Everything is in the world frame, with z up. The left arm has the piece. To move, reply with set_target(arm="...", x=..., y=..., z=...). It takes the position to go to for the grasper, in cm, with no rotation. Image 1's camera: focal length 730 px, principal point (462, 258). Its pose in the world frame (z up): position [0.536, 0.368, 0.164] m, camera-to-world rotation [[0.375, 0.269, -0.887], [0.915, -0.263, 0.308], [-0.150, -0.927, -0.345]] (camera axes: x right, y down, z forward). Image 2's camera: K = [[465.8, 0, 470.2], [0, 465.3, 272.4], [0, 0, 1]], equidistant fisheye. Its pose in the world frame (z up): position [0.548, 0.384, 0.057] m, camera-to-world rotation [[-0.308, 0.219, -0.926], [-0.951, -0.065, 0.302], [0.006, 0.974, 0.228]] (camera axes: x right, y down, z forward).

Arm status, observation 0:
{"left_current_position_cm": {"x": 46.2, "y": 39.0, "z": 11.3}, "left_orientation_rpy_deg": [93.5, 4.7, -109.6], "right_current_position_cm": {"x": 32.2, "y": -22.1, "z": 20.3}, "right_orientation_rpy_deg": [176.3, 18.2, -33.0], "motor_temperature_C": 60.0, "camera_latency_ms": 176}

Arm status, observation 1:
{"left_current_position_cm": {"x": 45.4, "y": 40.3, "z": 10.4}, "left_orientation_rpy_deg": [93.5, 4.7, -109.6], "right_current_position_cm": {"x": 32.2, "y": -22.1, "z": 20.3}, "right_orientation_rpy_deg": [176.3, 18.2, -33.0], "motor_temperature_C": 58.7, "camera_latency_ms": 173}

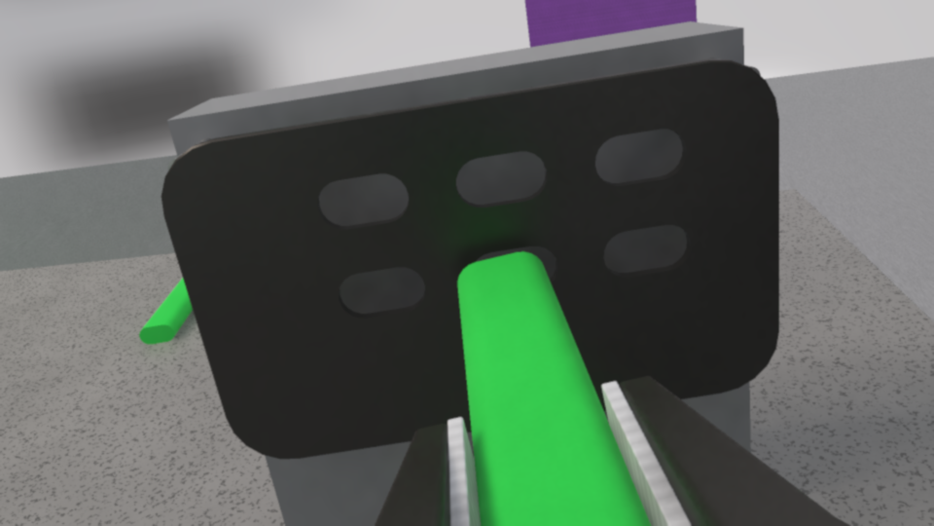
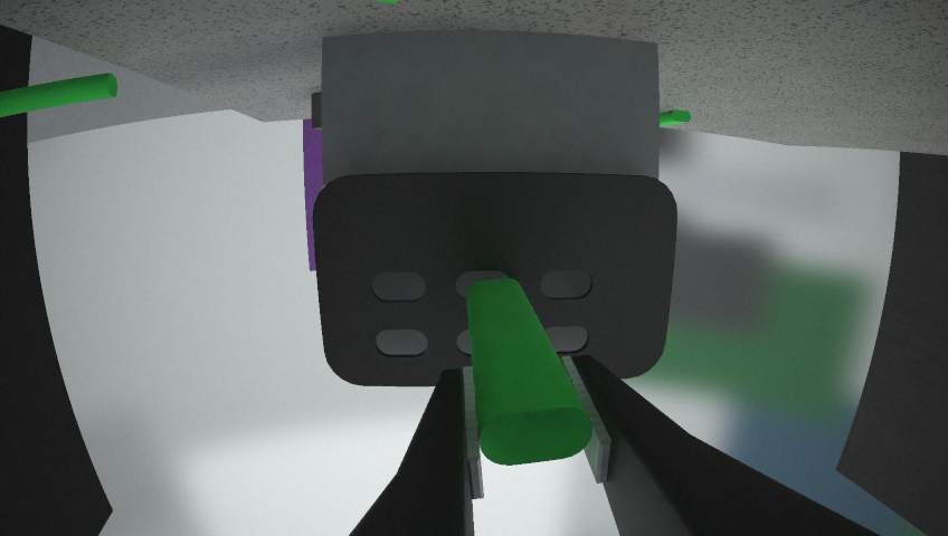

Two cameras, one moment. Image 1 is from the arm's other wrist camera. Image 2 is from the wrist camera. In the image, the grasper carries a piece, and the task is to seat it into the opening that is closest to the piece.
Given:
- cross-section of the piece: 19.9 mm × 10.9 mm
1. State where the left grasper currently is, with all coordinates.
{"x": 45.4, "y": 40.3, "z": 10.4}
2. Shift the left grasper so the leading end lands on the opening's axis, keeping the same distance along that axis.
set_target(arm="left", x=45.5, y=40.6, z=10.3)
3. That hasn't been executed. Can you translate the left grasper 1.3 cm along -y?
set_target(arm="left", x=45.4, y=39.0, z=10.4)
